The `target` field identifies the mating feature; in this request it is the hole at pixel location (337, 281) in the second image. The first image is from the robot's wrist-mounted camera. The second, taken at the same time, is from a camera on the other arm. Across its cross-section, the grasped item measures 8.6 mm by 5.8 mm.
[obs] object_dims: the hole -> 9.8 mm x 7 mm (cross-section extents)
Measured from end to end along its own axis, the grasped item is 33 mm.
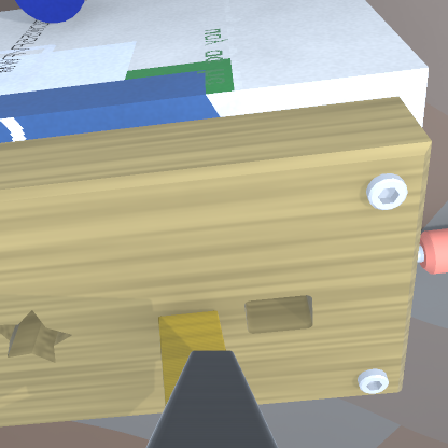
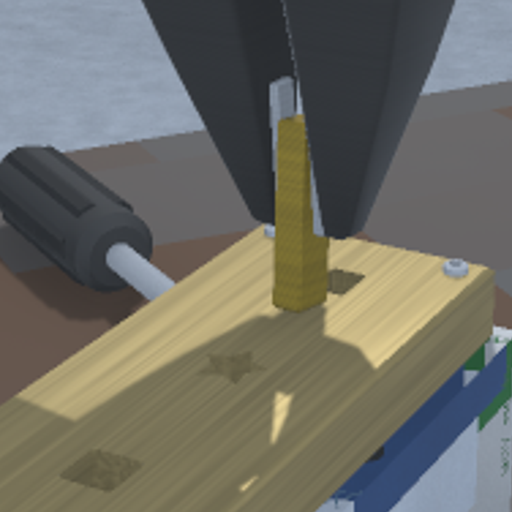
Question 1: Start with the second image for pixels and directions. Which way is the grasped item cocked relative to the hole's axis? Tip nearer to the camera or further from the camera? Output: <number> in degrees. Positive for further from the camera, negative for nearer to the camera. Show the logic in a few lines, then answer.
Tip at x=299, y=305
30 mm back along its center line: x=305, y=136
If it were straight, that would be at x=299, y=143
The difference has a component of 8.5 px further from the camera
At about 2.06 px/mm, that's 8.5 / 2.06 = 4.1 mm
Its back end leans asin(4.1 / 30) = 8° that way, so its tip points nearer to the camera
Answer: -8
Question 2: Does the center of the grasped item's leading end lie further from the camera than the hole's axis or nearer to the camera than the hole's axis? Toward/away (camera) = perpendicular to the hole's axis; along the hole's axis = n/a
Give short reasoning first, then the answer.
The second image: tip at x=299, y=305, hole at x=337, y=281
The first image: tip at x=188, y=325, hole at x=279, y=315
Let g be the gap along the axis, d the offset away from the second image's camera, and s the offset to the right in the second image
s ≈ -6.7 mm
In the second image it looks -4.2 mm out along the axis: 0.91 g + 0.42 d = -4.2
In the first image it looks -13.4 mm across the axis (right is positive): 0.91 d + 0.42 s = -13.4
Solving: g = 0.8 mm, d = -11.6 mm
Answer: nearer
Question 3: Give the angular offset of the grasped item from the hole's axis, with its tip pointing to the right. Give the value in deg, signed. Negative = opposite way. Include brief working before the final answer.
Tip at x=299, y=305
30 mm back along its center line: x=305, y=136
If it were straight, that would be at x=299, y=143
The difference has a component of 5.1 px to the right
At about 5.92 px/mm, that's 5.1 / 5.92 = 0.9 mm
Its back end leans asin(0.9 / 30) = 2° that way, so its tip points to the left
Answer: -2
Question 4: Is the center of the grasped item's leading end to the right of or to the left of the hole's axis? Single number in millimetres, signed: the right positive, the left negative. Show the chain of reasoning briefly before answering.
Tip at x=299, y=305, hole at x=337, y=281
Gap along the axis ≈ 0.8 mm
Pushed straight in, it lands at x=299, y=309
Its miss has a component of 38.0 px to the left
Scale that way ≈ 5.66 px/mm
Offset = 38.0 / 5.66 = 6.7 mm
Answer: -6.7
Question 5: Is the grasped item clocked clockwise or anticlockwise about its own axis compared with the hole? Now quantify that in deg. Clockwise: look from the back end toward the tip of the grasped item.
7° clockwise
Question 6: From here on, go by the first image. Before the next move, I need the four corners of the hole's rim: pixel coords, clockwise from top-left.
x=243, y=301, x=312, y=294, x=313, y=328, x=248, y=334
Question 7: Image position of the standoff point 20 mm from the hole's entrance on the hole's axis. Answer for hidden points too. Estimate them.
x=299, y=444
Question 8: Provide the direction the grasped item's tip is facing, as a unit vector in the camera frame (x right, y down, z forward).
[-0.14, -0.51, 0.85]
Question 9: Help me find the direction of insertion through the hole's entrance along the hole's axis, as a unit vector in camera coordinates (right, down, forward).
[-0.01, -0.56, 0.83]
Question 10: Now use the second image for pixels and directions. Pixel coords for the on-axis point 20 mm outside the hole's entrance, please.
x=338, y=178
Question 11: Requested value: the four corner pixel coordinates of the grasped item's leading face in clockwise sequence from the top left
x=274, y=307, x=301, y=297, x=324, y=303, x=298, y=313
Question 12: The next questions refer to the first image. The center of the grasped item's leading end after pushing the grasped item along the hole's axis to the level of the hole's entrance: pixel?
x=188, y=321
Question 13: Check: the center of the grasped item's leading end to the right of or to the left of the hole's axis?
left
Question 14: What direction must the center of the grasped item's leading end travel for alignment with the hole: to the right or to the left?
right
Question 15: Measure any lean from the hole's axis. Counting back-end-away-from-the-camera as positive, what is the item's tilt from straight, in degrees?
-3 degrees
